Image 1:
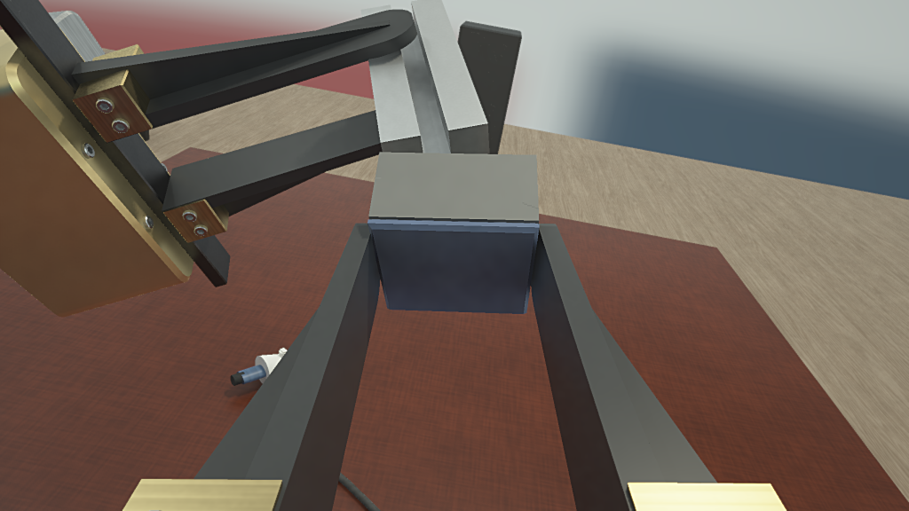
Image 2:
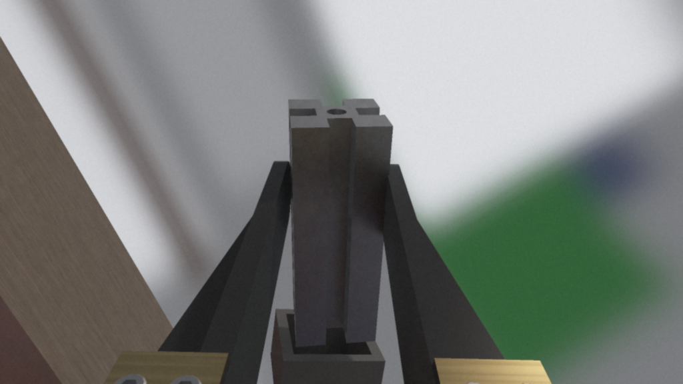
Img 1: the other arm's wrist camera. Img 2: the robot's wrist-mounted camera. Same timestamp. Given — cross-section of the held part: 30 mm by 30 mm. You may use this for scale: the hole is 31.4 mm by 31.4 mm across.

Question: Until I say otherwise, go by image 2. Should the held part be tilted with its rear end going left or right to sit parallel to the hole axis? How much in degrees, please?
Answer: Right, 5°

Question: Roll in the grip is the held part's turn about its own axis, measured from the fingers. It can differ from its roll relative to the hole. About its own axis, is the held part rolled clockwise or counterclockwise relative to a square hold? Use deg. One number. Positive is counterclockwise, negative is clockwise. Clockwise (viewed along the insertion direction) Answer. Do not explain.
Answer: +8

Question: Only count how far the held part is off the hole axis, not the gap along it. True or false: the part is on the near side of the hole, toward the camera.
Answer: True

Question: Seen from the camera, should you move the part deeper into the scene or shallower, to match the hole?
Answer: Deeper

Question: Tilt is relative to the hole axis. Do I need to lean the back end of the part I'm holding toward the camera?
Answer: No.

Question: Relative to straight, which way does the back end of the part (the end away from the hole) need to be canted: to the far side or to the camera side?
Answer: Far side

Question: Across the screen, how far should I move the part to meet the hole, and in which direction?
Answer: 1.1 mm to the left

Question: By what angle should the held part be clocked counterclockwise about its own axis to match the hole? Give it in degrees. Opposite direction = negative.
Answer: +3

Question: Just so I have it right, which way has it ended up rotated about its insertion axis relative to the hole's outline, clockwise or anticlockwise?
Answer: Clockwise
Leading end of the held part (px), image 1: [440, 175]
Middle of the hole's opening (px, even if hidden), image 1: [458, 203]
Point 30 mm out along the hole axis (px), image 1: [463, 129]
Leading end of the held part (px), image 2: [331, 316]
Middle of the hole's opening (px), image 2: [326, 332]
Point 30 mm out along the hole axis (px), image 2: [336, 266]
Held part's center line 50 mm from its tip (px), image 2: [334, 207]
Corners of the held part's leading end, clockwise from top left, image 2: [292, 294], [361, 290], [375, 340], [296, 347]
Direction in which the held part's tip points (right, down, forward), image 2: [-0.03, 0.89, 0.45]
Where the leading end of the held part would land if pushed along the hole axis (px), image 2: [328, 340]
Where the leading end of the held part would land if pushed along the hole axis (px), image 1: [437, 204]
